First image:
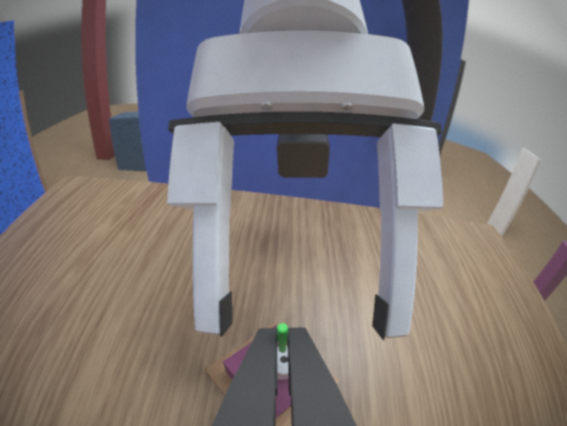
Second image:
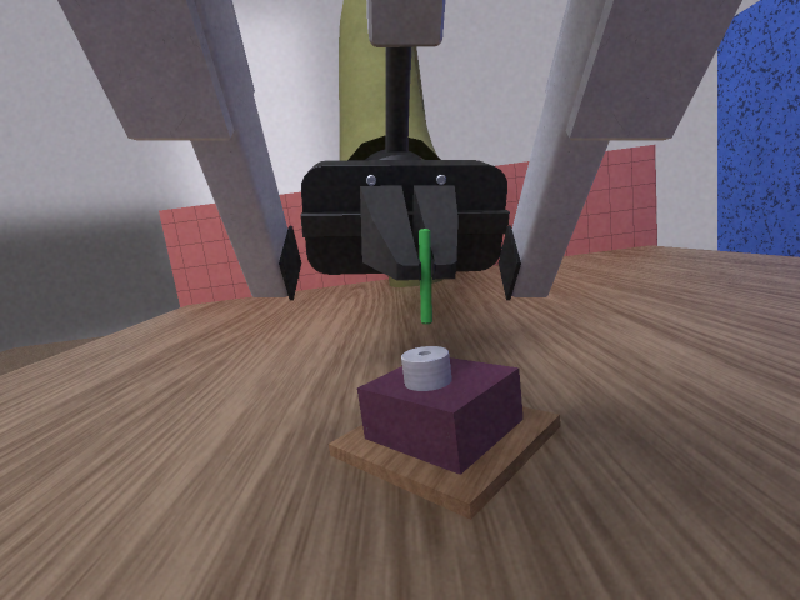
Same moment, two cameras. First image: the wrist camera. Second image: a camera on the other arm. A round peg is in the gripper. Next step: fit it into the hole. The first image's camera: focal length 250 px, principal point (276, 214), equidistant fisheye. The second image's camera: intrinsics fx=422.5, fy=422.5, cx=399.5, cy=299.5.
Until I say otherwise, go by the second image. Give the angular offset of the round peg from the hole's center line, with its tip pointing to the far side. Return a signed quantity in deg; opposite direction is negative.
-8
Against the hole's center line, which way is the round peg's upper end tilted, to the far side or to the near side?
Far side
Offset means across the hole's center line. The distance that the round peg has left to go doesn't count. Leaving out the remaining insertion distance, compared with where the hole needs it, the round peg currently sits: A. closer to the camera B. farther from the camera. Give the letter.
A
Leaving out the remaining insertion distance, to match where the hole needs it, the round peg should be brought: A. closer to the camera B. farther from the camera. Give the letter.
B
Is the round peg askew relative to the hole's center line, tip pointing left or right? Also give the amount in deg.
6° left
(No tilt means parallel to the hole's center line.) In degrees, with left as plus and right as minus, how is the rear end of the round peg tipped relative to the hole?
-6°
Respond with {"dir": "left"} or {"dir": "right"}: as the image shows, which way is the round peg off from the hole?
{"dir": "right"}
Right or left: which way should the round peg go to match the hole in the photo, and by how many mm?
Left, 2 mm
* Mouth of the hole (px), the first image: (283, 359)
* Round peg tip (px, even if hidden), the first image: (282, 349)
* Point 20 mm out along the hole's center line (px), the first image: (288, 344)
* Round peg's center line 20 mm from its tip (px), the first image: (282, 337)
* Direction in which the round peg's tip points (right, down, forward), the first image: [0.02, 0.72, 0.69]
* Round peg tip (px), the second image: (426, 323)
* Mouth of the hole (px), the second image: (424, 353)
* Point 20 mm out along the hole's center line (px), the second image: (418, 299)
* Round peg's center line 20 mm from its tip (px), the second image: (425, 267)
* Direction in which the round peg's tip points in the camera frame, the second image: [0.03, 1.00, 0.03]
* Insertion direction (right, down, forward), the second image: [0.13, 0.98, 0.17]
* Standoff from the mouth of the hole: 1.1 cm
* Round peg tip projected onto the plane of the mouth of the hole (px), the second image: (430, 353)
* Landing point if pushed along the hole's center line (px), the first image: (280, 357)
